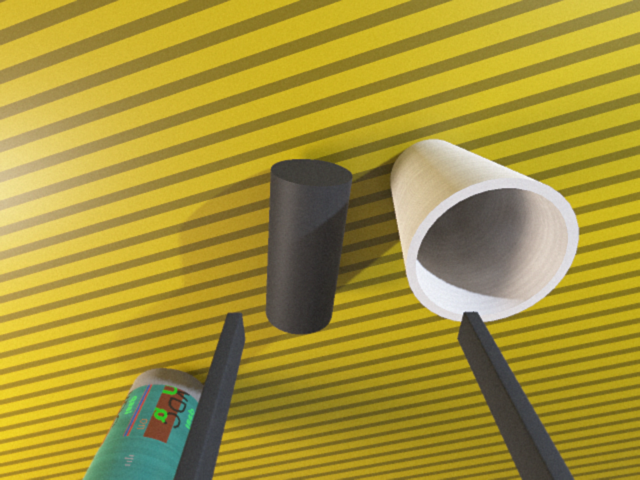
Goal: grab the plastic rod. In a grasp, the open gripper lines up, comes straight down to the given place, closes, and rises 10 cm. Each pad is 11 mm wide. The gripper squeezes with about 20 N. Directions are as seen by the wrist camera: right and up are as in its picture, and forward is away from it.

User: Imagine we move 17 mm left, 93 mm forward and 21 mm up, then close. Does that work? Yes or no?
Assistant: Yes

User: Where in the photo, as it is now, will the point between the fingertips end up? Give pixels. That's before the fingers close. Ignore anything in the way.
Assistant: [305, 248]

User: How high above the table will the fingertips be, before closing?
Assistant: 23 mm

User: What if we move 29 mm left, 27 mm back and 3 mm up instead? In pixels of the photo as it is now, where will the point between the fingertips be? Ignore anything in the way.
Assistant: [237, 338]

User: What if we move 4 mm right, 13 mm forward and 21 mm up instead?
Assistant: [361, 253]
